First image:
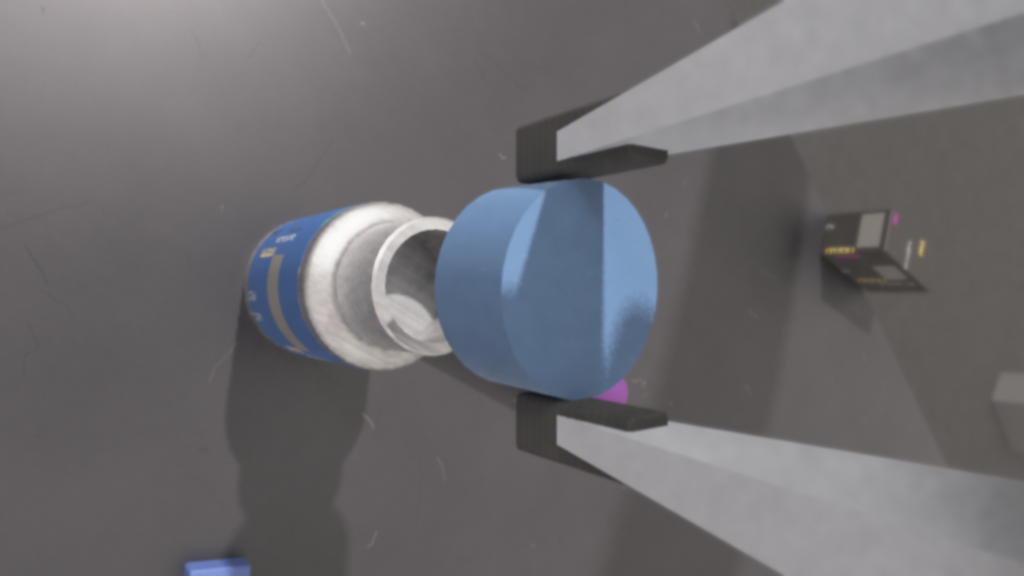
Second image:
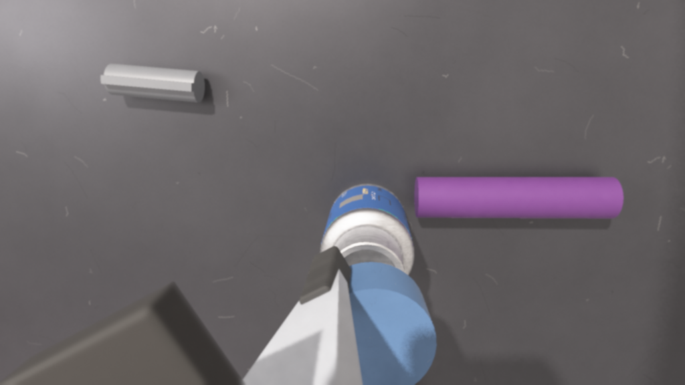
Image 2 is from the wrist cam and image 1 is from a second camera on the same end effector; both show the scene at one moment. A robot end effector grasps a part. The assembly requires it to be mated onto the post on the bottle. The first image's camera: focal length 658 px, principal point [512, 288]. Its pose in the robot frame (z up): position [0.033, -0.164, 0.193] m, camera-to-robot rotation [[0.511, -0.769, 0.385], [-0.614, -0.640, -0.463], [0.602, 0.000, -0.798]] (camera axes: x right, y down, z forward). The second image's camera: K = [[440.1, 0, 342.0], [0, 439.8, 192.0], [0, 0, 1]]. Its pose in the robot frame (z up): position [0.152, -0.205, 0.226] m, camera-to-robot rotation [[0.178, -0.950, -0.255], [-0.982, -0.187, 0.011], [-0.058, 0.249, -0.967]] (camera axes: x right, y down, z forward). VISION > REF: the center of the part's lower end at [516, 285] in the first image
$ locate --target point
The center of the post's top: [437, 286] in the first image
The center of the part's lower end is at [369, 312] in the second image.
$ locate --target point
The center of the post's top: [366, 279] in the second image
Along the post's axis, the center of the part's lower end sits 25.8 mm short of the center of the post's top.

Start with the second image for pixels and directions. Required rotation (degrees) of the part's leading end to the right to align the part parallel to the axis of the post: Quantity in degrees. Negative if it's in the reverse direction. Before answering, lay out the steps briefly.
Leading end at [369, 312]
10 mm back along its center line: [371, 329]
If it were straight, that would be at [369, 329]
The difference has a component of 1.9 px to the right
At about 3.33 px/mm, that's 1.9 / 3.33 = 0.6 mm
Its back end leans asin(0.6 / 10) = 3° that way, so its leading end points to the left
So: 3
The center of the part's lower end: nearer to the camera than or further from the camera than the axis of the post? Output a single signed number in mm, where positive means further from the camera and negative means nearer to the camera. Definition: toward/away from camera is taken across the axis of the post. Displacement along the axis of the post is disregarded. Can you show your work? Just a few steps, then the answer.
The second image: leading end at [369, 312], post at [366, 279]
The first image: leading end at [516, 285], post at [437, 286]
Let g be the gap along the axis, d the offset away from the second image's camera, and s the offset to the right in the second image
s ≈ 1.2 mm
In the second image it looks 10.5 mm out along the axis: 0.43 g + 0.9 d - 0.01 s = 10.5
In the first image it looks 14.3 mm out along the axis: 0.51 g - 0.42 d + 0.75 s = 14.3
Solving: g = 25.8 mm, d = -0.6 mm
So: -0.6
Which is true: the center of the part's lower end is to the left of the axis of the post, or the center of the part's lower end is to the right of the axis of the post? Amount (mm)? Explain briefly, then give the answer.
Leading end at [369, 312], post at [366, 279]
Gap along the axis ≈ 25.8 mm
Pushed straight on, it lands at [369, 277]
Its miss has a component of 3.2 px to the right
Scale that way ≈ 2.63 px/mm
Offset = 3.2 / 2.63 = 1.2 mm
So: 1.2 mm right
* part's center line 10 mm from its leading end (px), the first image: [553, 287]
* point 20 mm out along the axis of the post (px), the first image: [491, 285]
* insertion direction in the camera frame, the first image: [-0.60, 0.00, 0.80]
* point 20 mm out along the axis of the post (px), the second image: [366, 305]
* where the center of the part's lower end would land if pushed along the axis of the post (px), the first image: [442, 286]
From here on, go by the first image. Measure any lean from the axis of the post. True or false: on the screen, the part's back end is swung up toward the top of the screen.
False
